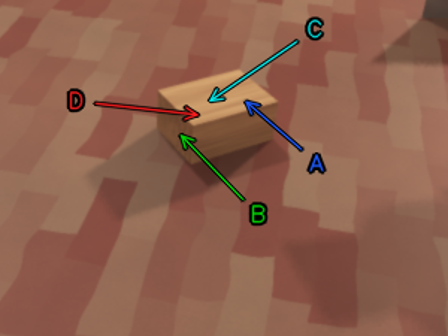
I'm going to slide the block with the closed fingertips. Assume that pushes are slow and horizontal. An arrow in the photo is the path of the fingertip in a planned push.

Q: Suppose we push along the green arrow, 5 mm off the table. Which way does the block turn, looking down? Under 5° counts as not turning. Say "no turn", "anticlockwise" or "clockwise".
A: clockwise
